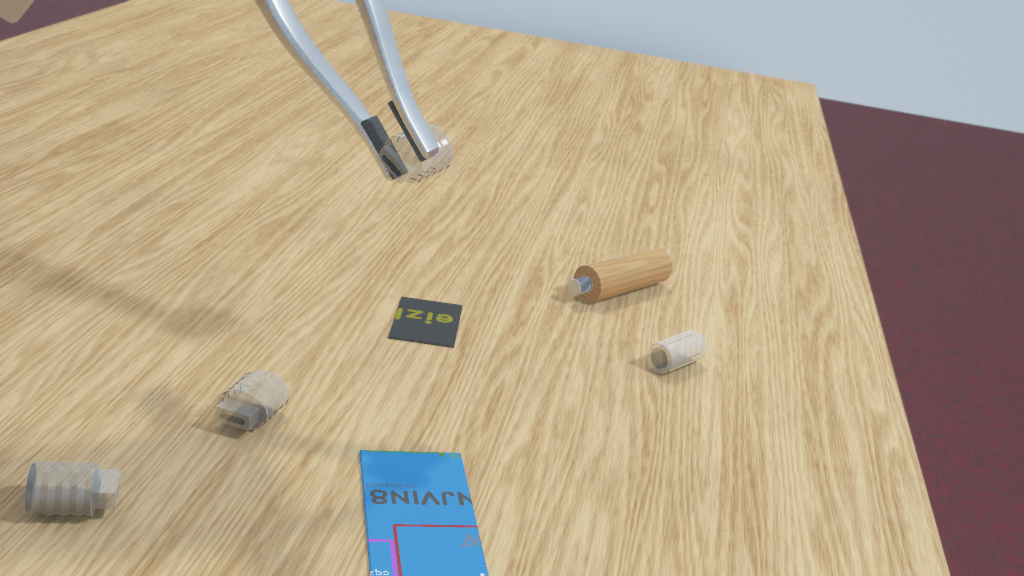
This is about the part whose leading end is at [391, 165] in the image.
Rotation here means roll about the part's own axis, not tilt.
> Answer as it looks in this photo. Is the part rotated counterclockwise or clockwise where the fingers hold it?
Counterclockwise
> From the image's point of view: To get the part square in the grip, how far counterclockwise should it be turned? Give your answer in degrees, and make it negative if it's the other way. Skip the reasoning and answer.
-18
